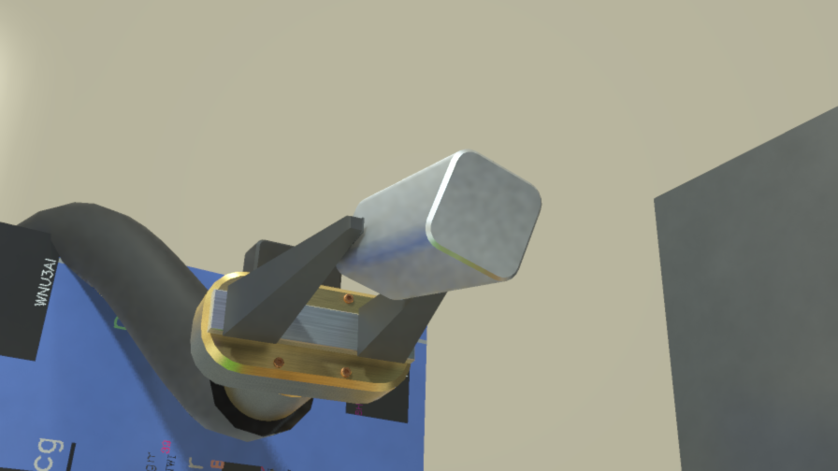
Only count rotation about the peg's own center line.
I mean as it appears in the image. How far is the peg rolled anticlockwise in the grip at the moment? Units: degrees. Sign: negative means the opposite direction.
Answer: -16
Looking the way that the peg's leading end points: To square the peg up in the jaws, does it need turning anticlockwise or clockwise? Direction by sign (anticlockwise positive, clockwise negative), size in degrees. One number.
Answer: -16
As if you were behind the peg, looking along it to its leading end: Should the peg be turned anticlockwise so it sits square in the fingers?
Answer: No
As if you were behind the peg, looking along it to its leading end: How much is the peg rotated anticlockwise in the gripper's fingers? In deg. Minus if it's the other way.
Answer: +16
